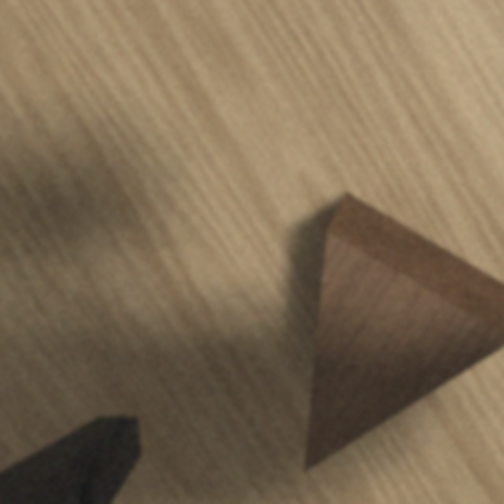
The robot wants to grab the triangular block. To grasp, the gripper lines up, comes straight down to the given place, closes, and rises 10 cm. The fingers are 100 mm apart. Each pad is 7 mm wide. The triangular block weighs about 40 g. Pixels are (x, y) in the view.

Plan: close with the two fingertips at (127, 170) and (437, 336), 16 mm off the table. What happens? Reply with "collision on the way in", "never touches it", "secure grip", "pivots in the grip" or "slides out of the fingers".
collision on the way in
